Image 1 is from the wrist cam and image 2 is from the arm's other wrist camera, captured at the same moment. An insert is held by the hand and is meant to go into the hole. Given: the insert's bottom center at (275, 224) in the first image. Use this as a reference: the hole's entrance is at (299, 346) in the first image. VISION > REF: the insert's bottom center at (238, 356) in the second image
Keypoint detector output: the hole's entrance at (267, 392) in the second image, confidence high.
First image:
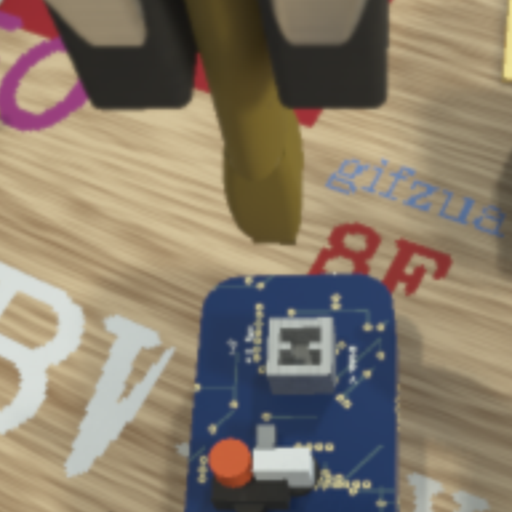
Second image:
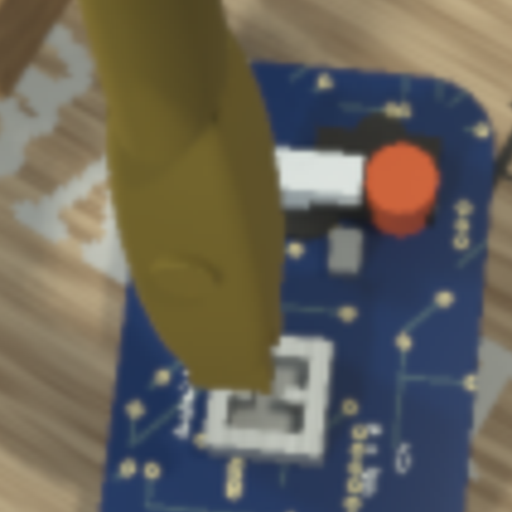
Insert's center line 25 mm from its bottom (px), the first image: (261, 155)
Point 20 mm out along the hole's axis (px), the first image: (282, 274)
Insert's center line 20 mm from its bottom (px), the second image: (199, 200)
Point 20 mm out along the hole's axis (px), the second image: (250, 345)
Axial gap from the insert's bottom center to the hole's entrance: 28.2 mm
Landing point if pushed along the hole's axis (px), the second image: (264, 421)
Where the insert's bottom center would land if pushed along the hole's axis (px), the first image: (300, 332)
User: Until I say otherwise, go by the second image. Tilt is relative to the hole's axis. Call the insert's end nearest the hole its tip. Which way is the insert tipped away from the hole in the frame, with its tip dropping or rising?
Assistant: dropping
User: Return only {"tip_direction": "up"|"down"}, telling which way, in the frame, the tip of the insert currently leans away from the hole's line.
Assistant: {"tip_direction": "down"}
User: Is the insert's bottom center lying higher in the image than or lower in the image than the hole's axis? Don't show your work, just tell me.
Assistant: Lower
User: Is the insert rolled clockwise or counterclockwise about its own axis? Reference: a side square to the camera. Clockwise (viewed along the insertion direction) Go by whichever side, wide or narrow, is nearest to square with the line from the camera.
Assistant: Clockwise
